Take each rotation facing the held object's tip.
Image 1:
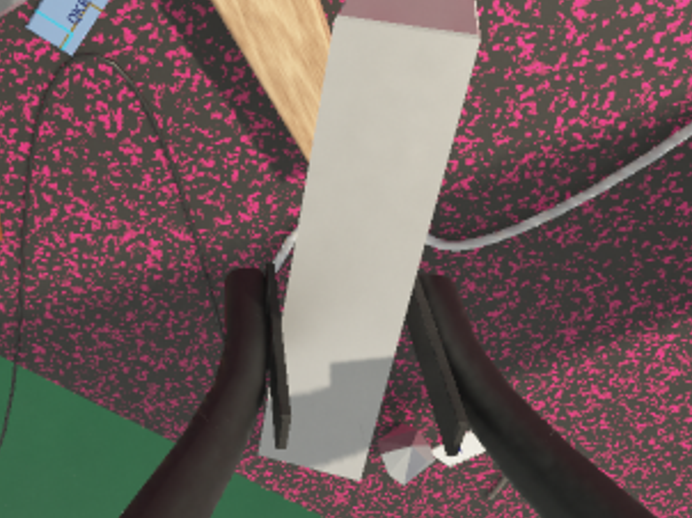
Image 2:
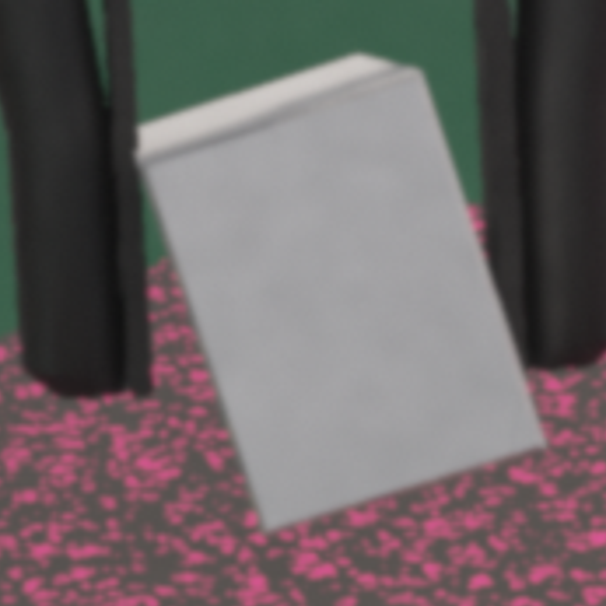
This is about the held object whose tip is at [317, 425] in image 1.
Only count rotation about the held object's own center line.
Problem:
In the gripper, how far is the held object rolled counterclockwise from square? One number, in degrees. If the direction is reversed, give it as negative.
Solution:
15
